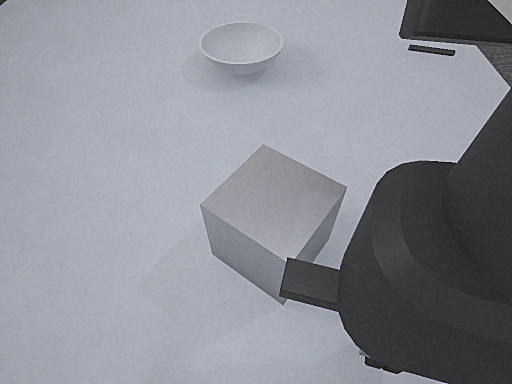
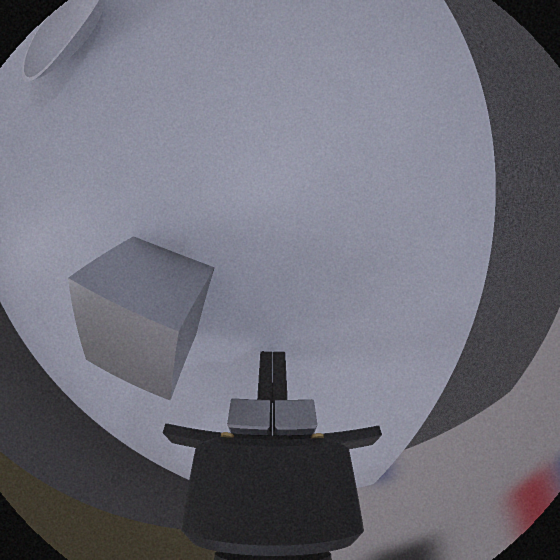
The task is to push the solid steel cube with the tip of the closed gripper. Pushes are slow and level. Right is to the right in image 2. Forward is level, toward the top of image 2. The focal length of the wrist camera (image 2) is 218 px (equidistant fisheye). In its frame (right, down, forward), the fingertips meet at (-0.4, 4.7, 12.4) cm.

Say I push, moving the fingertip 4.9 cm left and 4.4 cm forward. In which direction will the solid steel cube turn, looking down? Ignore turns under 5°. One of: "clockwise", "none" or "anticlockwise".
anticlockwise

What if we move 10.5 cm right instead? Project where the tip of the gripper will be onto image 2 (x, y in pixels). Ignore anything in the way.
(423, 345)
